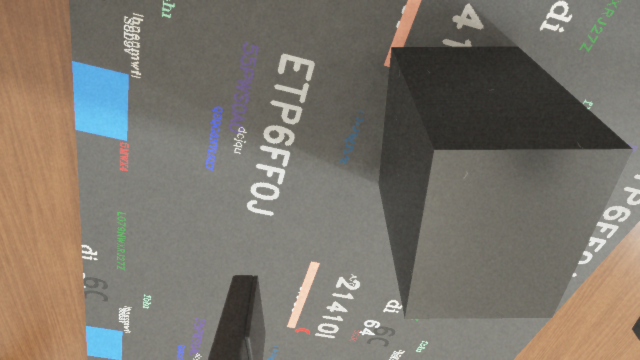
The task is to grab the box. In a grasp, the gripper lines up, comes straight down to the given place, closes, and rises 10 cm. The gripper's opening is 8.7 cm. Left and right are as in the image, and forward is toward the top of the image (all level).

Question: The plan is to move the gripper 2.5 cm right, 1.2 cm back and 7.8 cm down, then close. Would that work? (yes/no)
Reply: yes

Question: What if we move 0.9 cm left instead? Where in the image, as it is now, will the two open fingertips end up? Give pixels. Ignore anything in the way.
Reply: [219, 306] and [606, 301]

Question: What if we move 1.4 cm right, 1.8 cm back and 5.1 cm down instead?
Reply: [320, 220] and [574, 217]

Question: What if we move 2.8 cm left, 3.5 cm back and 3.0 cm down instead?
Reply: [193, 301] and [459, 298]
